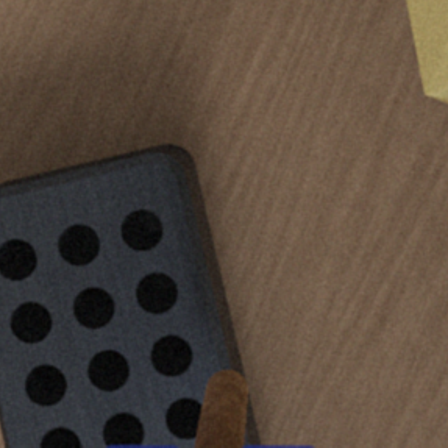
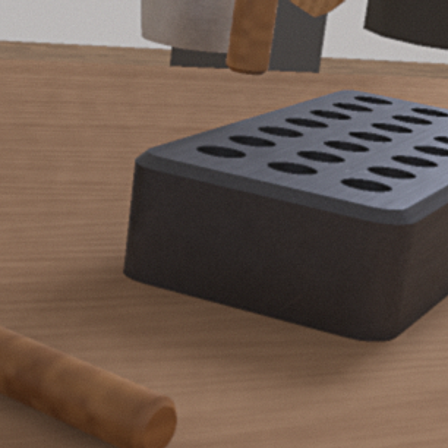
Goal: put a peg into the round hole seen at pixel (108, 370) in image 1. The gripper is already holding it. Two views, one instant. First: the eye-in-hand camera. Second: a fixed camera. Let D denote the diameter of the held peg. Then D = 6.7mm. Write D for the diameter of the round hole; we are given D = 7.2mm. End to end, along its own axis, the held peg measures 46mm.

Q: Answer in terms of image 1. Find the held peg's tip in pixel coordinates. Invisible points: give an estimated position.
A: (227, 388)

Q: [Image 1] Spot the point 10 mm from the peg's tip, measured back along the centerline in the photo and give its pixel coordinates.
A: (223, 416)

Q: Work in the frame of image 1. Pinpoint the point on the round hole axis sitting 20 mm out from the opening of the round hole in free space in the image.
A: (79, 423)

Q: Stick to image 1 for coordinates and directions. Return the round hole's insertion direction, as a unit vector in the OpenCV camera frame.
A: [0.00, 0.00, 1.00]

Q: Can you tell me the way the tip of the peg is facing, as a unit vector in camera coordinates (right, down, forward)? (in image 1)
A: [0.00, -0.02, 1.00]

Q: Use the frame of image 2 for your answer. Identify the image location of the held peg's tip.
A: (246, 72)

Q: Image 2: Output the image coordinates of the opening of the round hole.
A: (346, 146)

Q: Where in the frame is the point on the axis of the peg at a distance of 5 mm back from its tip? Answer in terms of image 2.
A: (250, 40)

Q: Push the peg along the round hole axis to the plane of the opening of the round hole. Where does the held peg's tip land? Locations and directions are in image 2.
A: (240, 116)

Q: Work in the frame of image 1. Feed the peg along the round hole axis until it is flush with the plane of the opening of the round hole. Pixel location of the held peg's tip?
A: (229, 371)

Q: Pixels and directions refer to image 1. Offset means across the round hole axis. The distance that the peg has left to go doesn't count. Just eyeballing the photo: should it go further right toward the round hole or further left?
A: It should go further left.
